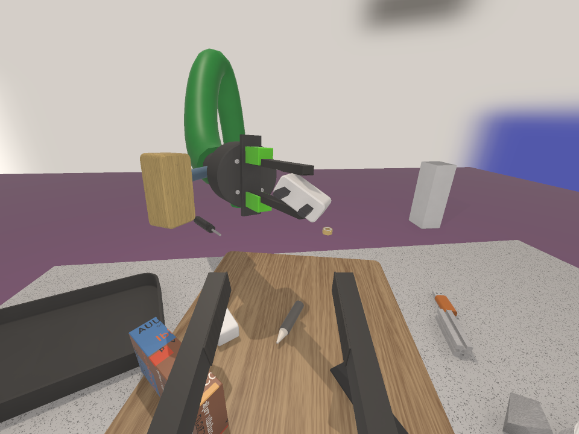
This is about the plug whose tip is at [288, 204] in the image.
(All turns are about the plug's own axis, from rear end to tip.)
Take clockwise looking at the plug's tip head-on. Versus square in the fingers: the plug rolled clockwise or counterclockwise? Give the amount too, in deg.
Clockwise, 29.8°

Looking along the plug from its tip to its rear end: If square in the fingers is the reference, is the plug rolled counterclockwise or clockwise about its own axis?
Clockwise
